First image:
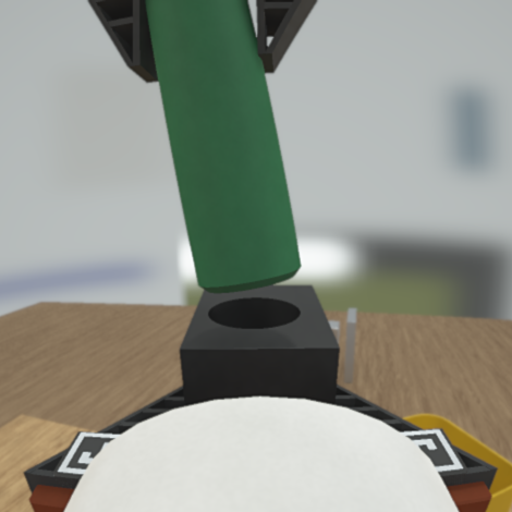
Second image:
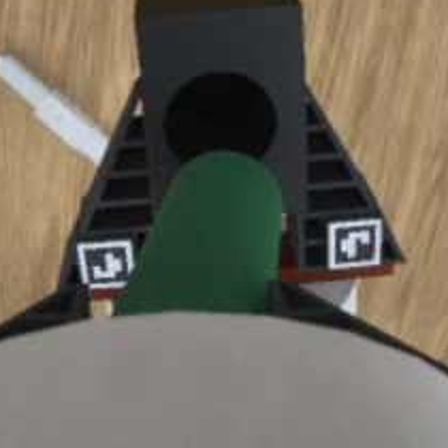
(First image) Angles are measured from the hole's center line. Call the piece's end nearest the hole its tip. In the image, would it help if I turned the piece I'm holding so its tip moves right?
No
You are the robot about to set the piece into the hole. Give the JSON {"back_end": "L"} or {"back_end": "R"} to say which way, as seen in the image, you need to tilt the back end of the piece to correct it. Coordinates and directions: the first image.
{"back_end": "R"}
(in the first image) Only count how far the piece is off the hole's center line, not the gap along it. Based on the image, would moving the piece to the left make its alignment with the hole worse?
Yes
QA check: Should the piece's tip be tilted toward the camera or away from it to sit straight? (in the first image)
The tip should be tilted 7° away from the camera.
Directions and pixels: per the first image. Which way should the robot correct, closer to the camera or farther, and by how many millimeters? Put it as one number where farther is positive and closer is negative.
+13.9 mm
